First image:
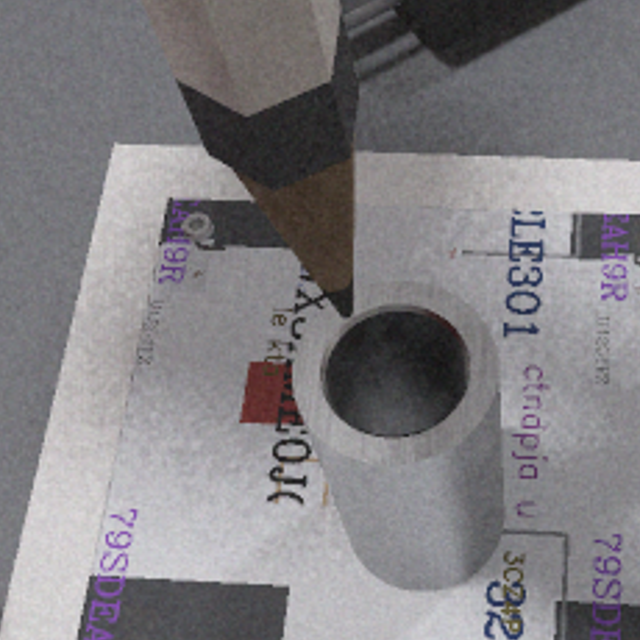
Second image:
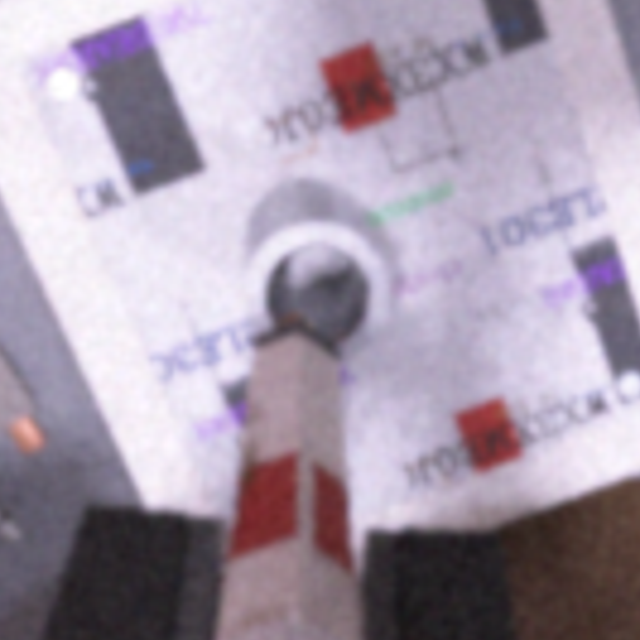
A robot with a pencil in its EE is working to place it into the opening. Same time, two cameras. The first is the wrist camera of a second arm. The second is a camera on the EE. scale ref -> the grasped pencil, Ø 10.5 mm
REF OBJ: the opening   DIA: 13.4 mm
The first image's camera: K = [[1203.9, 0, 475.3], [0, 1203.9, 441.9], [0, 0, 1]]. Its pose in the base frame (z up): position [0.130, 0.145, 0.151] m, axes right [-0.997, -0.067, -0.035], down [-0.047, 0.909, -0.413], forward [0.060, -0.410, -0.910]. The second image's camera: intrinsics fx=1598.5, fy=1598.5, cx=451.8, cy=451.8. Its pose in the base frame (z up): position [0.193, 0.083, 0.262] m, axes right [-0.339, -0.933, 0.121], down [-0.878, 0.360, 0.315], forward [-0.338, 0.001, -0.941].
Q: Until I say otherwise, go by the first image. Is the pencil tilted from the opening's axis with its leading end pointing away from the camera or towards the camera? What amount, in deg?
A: away, 1°
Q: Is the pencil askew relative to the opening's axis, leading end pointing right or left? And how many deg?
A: right, 2°
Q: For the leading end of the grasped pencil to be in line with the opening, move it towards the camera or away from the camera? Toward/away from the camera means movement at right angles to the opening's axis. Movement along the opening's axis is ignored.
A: away
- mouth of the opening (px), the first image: (395, 369)
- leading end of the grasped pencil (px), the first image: (346, 313)
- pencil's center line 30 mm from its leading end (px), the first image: (267, 68)
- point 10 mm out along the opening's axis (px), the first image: (384, 315)
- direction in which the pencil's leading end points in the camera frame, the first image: [0.06, 0.39, 0.92]
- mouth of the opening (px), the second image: (317, 295)
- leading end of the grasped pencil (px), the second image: (294, 313)
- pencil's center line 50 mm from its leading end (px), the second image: (291, 430)
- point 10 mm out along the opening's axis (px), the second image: (320, 313)
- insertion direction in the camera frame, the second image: [-0.12, -0.32, 0.94]
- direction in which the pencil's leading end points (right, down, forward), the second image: [-0.09, -0.31, 0.95]
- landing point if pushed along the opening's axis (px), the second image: (291, 287)
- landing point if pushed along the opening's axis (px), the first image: (367, 394)
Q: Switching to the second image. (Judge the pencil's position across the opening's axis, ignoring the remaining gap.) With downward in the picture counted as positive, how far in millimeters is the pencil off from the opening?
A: -1.3 mm
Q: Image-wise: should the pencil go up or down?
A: Down
